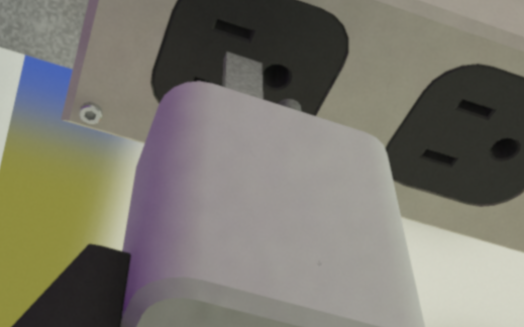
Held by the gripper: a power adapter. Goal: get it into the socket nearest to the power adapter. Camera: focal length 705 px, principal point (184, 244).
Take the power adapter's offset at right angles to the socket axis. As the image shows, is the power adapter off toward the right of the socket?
Yes
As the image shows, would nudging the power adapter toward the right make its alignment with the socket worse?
Yes
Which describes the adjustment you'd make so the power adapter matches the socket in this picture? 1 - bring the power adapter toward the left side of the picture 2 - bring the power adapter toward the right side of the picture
1
